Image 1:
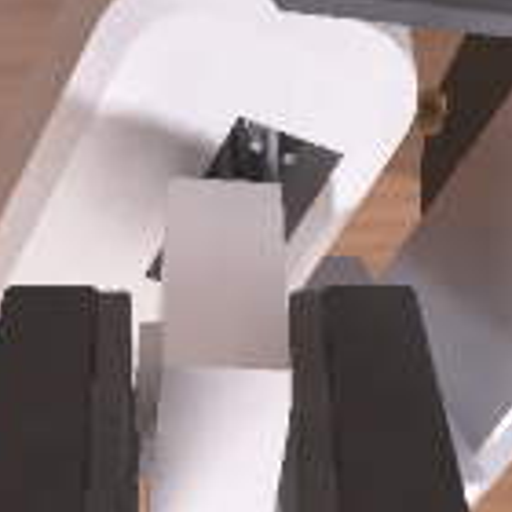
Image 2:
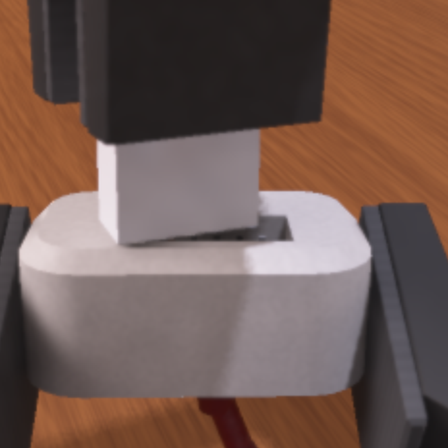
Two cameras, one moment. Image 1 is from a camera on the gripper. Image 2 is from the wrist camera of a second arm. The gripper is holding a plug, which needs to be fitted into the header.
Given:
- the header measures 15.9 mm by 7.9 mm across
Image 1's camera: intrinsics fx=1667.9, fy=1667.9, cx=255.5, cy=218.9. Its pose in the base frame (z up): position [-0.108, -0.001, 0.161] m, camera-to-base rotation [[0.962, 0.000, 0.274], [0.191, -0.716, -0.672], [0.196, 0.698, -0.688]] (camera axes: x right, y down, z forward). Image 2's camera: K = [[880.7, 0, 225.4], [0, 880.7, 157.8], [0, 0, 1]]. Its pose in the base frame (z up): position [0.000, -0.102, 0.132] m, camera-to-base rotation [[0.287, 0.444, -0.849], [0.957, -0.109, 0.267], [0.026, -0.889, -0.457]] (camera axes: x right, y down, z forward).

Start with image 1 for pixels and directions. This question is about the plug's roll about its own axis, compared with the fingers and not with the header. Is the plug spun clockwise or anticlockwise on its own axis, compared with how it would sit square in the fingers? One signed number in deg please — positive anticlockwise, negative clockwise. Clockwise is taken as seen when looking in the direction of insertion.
-5
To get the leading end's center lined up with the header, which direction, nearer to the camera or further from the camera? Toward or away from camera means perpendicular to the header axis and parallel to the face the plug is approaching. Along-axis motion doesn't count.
Nearer
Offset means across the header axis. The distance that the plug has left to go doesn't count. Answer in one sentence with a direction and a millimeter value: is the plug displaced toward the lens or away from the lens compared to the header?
It is displaced 3.8 mm away from the lens.
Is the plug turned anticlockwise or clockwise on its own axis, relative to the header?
Anticlockwise
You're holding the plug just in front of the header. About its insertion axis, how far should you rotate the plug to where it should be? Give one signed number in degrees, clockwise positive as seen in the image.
+20°
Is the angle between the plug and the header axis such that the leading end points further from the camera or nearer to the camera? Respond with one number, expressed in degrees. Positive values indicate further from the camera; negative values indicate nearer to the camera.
0
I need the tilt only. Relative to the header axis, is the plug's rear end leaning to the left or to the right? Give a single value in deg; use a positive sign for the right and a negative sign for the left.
0
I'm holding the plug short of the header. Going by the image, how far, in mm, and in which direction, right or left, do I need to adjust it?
1.8 mm, right
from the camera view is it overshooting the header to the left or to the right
to the left
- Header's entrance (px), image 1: [241, 217]
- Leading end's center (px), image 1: [215, 262]
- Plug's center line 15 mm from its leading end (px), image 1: [216, 421]
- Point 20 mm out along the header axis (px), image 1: [246, 436]
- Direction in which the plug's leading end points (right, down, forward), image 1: [-0.02, -0.66, 0.75]
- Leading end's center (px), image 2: [178, 224]
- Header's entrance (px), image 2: [217, 228]
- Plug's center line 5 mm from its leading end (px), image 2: [178, 180]
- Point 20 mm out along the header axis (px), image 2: [218, 44]
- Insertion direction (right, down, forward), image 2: [-0.01, 0.96, 0.28]
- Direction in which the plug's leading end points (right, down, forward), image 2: [-0.01, 0.96, 0.28]
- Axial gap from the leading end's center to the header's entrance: 0.4 mm
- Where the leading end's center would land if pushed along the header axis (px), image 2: [178, 228]
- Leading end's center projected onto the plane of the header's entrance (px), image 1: [215, 258]
